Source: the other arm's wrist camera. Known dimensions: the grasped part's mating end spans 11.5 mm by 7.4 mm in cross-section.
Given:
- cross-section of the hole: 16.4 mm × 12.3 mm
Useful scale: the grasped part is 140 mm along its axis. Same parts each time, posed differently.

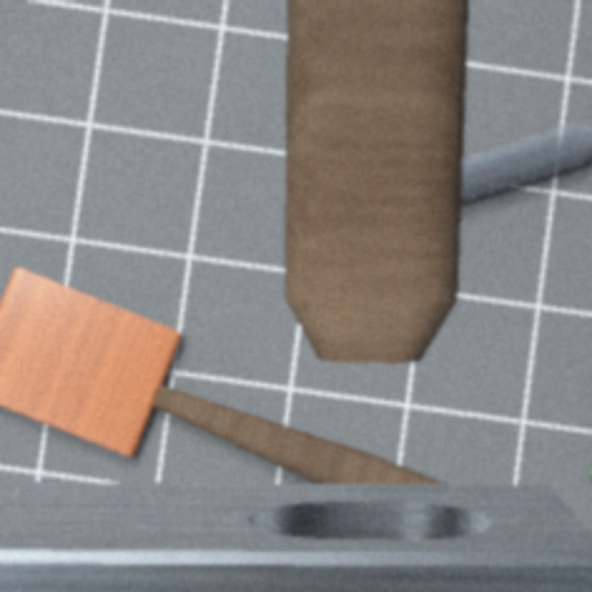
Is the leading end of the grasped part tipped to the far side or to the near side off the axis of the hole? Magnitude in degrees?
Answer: 0 degrees

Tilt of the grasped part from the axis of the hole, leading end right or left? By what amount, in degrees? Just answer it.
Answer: 0 degrees

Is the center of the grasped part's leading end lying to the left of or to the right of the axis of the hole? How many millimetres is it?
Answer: 0.2 mm left

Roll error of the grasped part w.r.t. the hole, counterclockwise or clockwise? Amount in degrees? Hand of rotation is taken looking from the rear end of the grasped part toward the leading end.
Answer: 0 degrees
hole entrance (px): (369, 520)
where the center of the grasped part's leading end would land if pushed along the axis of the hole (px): (366, 513)

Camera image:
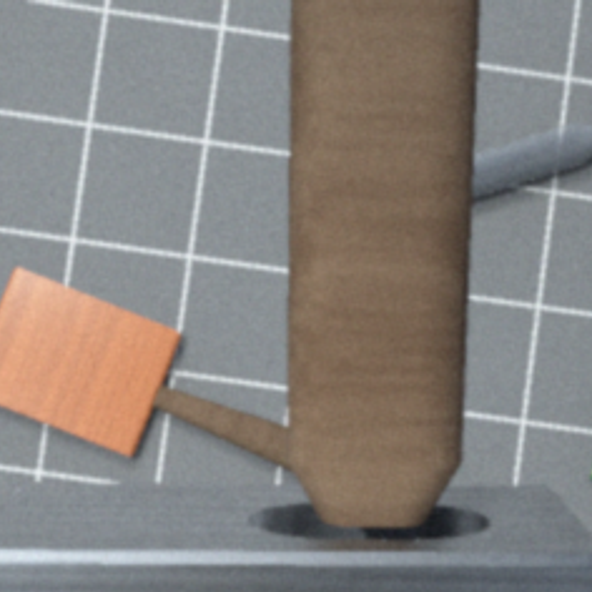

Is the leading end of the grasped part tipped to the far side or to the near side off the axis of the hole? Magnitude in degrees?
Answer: 0 degrees

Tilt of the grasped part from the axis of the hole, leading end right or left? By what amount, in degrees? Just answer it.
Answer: 0 degrees

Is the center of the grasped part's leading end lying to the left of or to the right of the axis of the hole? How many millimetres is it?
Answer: 0.2 mm right

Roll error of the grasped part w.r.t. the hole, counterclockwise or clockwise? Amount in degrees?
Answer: 0 degrees
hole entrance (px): (369, 520)
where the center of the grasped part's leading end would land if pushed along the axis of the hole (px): (372, 526)

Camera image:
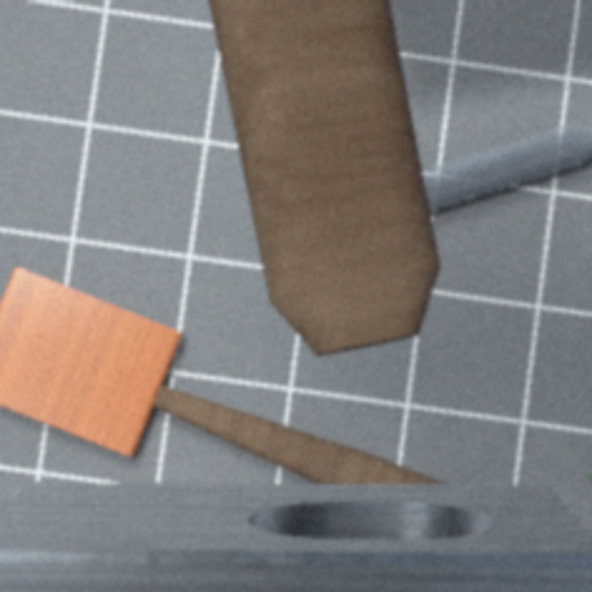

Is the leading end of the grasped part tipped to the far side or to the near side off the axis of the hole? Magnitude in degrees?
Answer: 9 degrees to the near side

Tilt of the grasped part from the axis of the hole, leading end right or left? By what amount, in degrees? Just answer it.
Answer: 12 degrees right

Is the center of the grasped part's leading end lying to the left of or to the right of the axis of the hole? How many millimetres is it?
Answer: 0.4 mm left

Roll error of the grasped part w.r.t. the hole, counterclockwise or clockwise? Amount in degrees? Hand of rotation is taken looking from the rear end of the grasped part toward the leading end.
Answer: 13 degrees counterclockwise
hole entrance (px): (369, 520)
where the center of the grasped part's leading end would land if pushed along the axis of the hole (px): (364, 519)

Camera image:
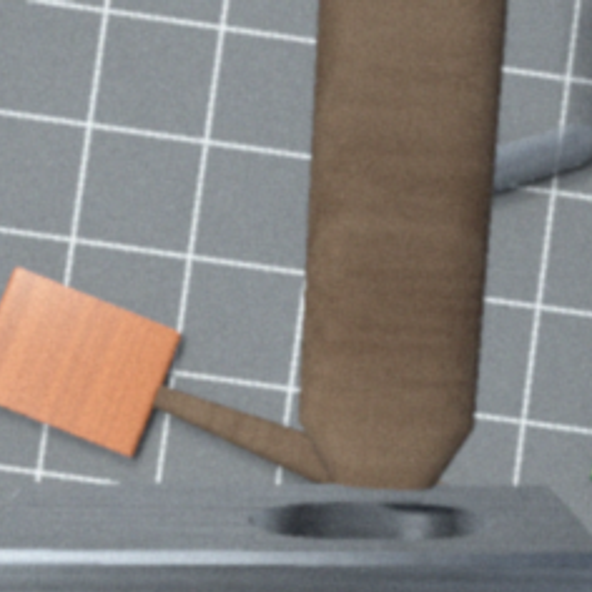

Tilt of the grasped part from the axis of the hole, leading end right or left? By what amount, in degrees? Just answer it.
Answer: 2 degrees left

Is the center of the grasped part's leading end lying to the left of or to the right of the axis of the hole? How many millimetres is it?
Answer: 0.8 mm right

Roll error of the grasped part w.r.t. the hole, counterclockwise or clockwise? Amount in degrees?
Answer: 0 degrees
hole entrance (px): (369, 520)
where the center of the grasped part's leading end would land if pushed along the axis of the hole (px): (381, 526)

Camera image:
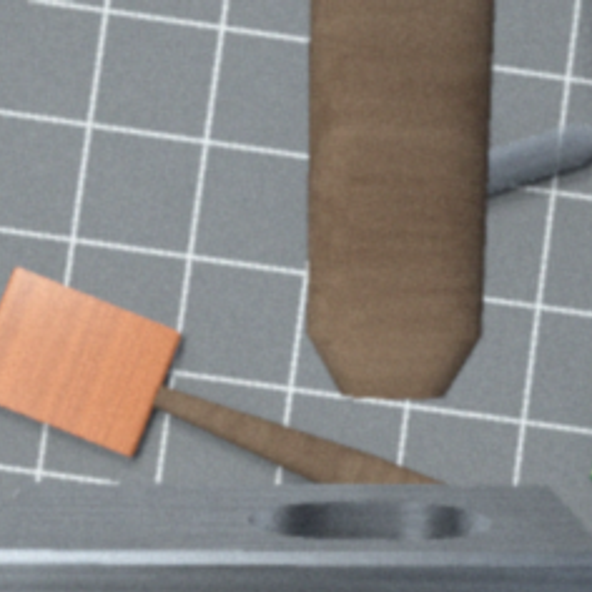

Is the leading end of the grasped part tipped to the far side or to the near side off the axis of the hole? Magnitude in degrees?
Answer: 0 degrees

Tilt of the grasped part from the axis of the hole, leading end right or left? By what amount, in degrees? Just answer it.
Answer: 0 degrees

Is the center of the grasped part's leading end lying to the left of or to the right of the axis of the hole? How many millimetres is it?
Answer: 1.4 mm right

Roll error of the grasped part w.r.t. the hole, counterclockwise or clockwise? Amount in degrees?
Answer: 0 degrees
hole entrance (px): (369, 520)
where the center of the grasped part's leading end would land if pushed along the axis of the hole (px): (389, 520)

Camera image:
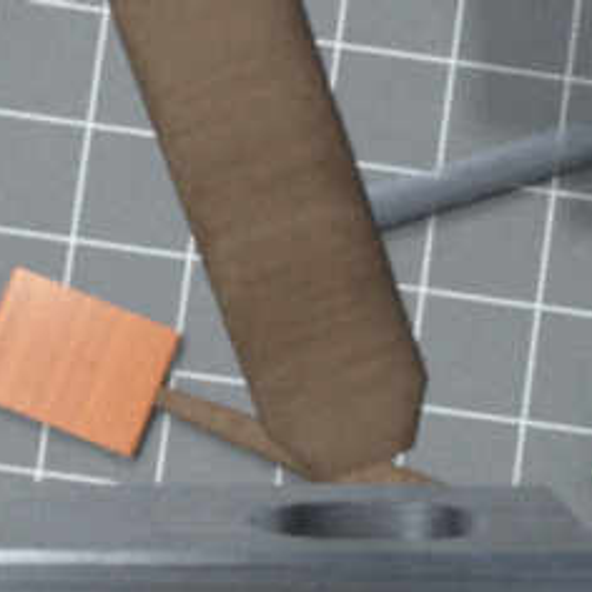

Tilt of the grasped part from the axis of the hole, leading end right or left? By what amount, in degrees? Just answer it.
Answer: 20 degrees right

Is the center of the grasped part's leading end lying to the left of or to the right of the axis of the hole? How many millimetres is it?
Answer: 0.3 mm left

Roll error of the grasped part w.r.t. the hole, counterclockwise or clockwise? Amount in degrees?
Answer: 2 degrees clockwise
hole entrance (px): (369, 520)
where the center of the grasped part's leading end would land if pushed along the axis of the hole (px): (364, 520)

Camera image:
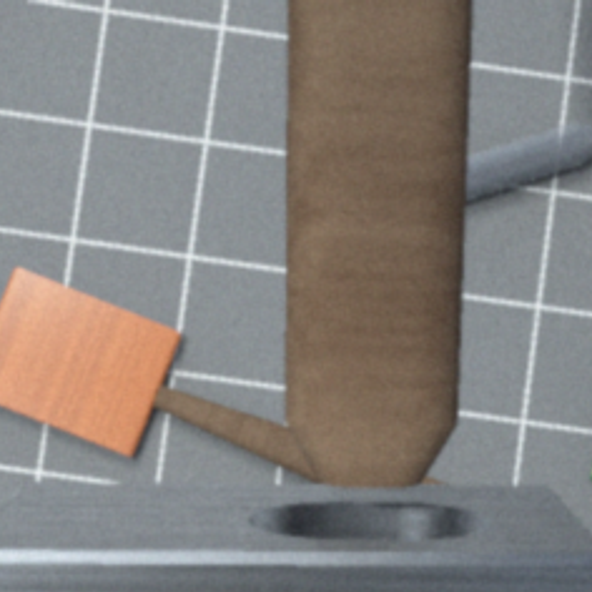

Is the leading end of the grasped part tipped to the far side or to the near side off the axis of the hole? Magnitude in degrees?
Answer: 0 degrees

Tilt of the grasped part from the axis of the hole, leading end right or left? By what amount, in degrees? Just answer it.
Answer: 0 degrees

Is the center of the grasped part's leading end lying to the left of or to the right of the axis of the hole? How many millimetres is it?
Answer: 0.0 mm

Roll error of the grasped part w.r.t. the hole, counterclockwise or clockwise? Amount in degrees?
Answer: 0 degrees
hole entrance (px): (369, 520)
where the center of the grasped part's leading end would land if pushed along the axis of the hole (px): (369, 520)

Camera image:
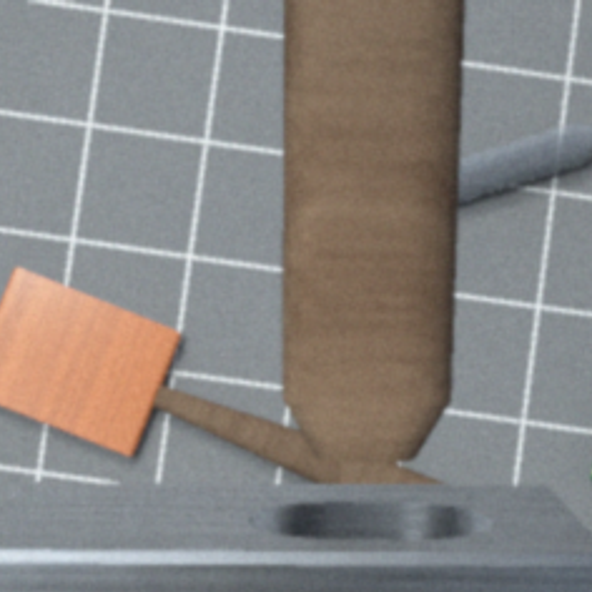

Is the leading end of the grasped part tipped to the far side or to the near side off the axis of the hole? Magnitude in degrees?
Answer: 0 degrees

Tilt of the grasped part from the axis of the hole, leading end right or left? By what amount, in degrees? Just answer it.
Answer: 0 degrees

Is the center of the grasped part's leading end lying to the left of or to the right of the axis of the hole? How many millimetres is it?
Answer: 0.4 mm left

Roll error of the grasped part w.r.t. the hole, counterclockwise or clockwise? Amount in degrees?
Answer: 4 degrees clockwise
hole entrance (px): (369, 520)
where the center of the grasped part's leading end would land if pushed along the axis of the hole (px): (364, 512)
